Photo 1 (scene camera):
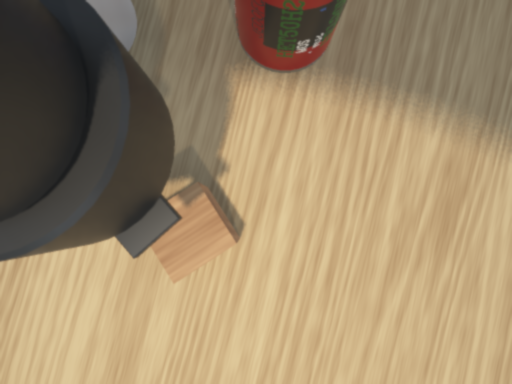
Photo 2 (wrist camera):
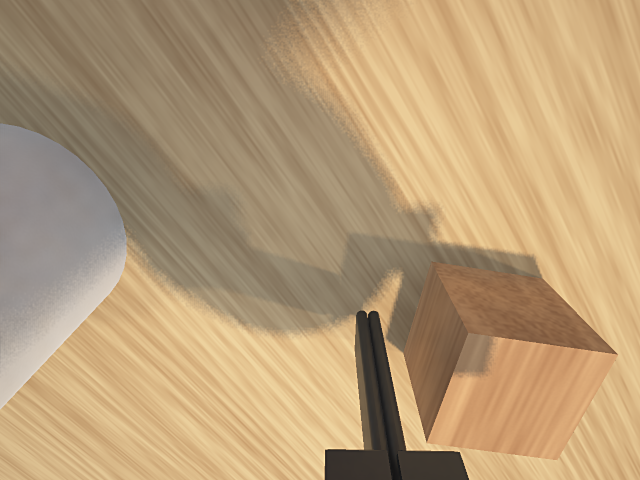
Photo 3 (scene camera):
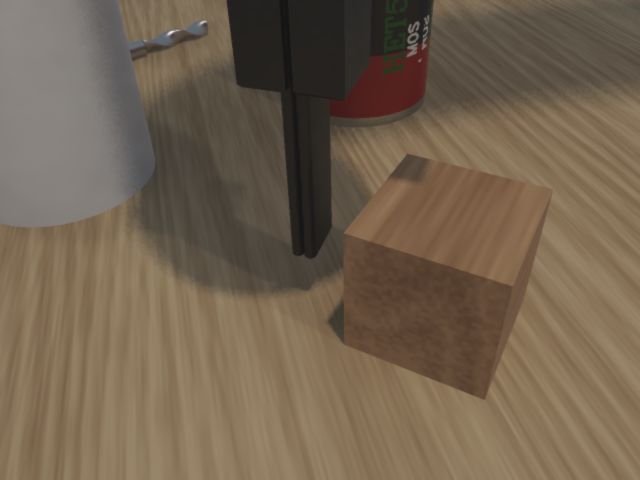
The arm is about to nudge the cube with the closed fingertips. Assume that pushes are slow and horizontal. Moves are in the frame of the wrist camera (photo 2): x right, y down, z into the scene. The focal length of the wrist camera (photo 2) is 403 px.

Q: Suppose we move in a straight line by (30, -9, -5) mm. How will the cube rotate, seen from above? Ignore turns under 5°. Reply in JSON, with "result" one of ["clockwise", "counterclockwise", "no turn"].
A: {"result": "clockwise"}
